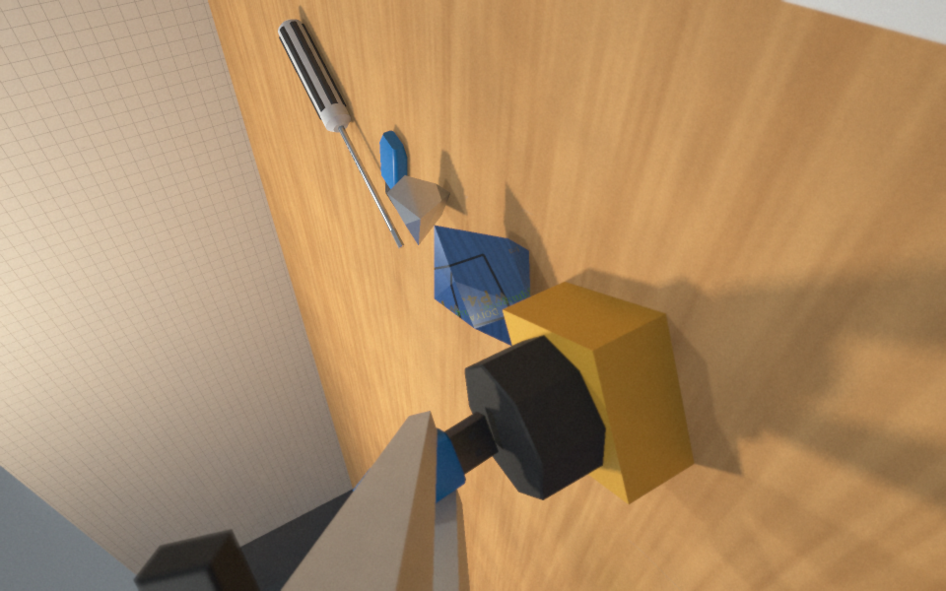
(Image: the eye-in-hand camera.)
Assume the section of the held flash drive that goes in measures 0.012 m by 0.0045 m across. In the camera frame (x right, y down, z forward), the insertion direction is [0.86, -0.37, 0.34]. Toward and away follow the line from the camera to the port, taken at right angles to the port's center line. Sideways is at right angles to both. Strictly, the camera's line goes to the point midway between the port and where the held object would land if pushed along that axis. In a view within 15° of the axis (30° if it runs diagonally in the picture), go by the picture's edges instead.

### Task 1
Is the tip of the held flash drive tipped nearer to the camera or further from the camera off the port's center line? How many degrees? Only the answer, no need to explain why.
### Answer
4 deg further

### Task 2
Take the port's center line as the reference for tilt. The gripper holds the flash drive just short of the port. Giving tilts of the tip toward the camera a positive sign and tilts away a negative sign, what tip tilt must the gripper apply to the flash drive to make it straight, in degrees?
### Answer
+4°

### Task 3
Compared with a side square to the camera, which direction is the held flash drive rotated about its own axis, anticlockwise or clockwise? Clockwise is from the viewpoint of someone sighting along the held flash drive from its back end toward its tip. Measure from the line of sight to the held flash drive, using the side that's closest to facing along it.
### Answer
clockwise

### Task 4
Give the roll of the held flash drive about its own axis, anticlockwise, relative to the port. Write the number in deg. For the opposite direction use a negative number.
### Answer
3

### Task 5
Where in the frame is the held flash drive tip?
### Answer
(488,431)

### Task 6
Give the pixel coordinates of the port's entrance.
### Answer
(494,428)

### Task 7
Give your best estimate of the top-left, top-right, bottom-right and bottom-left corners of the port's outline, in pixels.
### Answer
(484,406), (492,412), (503,450), (495,443)

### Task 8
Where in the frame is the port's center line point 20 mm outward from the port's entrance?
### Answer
(429,462)

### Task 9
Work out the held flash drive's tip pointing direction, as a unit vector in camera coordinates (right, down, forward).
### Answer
[0.81, -0.42, 0.41]

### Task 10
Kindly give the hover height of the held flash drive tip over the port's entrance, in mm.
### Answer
2

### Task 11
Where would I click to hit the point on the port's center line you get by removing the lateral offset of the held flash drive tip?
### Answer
(488,431)

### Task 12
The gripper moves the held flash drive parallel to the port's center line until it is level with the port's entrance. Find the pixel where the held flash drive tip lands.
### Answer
(493,428)

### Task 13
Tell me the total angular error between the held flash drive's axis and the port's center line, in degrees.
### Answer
6
